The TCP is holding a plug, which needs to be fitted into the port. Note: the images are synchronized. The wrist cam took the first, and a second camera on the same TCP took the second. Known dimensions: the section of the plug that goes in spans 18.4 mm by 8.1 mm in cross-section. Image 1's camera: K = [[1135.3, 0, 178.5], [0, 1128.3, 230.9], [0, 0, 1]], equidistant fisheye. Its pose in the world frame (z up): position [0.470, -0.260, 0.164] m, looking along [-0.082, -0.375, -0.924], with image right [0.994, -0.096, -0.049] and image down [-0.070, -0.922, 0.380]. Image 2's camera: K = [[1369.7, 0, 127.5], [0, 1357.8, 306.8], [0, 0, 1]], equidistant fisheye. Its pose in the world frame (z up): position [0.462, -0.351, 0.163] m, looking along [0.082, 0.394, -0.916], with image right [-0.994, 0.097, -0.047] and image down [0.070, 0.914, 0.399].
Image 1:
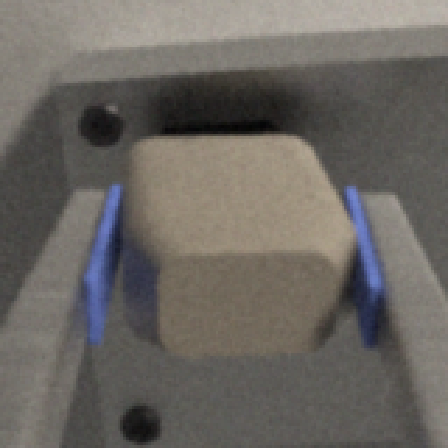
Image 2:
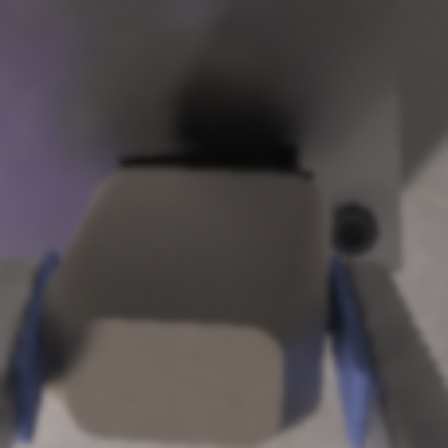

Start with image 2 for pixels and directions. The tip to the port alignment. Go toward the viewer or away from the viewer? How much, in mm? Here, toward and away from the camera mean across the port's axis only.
Toward, 0.1 mm
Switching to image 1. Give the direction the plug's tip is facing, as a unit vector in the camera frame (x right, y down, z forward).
[-0.05, -0.37, 0.93]
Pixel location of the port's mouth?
(219, 155)
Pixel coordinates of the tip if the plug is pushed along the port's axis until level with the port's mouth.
(212, 154)
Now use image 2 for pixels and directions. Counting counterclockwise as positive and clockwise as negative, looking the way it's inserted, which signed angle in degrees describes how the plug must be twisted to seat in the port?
5°
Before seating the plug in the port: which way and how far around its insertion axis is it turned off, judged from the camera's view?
clockwise 5°
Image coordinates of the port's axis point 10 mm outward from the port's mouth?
(213, 221)
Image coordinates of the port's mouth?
(212, 189)
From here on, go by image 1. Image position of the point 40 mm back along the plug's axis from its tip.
(247, 304)
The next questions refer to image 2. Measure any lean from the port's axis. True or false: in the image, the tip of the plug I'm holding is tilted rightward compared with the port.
True
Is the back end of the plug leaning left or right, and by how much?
Left, 6°
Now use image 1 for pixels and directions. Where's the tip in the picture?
(211, 165)
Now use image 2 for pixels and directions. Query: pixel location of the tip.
(221, 203)
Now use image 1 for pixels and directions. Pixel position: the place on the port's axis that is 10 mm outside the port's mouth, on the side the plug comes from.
(218, 181)
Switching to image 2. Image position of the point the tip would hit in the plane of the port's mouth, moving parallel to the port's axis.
(220, 189)
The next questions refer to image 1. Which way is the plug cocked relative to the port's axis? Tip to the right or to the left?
Left
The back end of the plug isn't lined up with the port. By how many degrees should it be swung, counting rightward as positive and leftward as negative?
-6°
